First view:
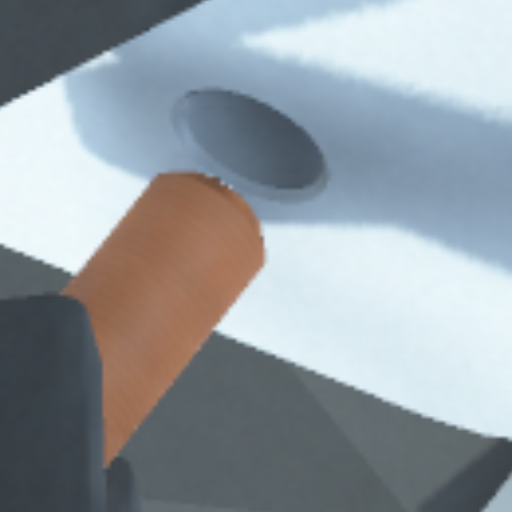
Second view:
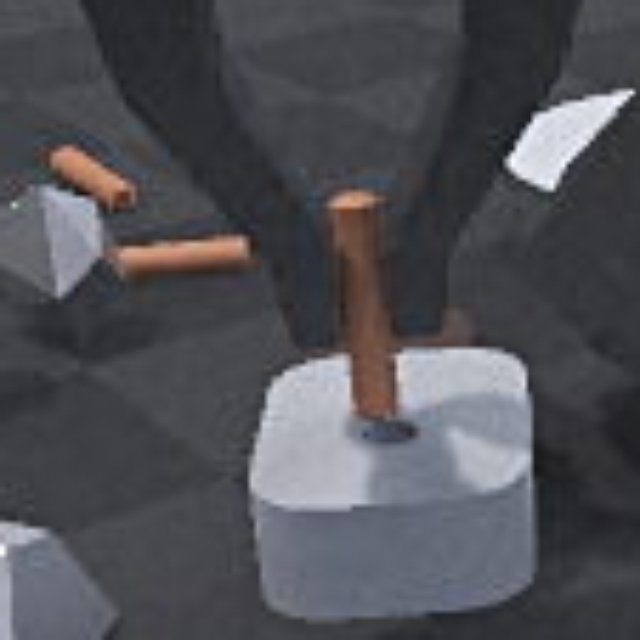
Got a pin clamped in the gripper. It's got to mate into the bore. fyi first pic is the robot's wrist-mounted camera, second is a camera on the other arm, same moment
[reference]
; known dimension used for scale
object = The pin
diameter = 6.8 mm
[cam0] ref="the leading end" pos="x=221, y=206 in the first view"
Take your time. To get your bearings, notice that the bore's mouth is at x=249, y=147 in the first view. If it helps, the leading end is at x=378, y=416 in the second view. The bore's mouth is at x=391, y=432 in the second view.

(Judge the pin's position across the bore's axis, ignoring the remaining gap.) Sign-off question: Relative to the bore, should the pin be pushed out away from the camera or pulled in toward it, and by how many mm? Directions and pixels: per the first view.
In toward the camera, 1.7 mm
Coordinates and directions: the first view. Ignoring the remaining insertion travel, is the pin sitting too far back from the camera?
Yes.
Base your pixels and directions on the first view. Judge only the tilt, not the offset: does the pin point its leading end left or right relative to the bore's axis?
right
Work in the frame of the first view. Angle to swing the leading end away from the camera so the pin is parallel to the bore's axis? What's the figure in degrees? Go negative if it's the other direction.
4
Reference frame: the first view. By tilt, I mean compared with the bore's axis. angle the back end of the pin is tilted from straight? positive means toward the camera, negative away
-4°
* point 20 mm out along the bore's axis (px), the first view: x=64, y=487
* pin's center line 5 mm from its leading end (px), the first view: x=160, y=282
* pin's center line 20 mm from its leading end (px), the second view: x=363, y=286
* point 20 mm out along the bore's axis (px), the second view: x=379, y=309
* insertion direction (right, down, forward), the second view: [0.03, 0.92, 0.38]
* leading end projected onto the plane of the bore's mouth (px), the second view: x=379, y=432
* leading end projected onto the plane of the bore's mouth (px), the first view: x=243, y=164
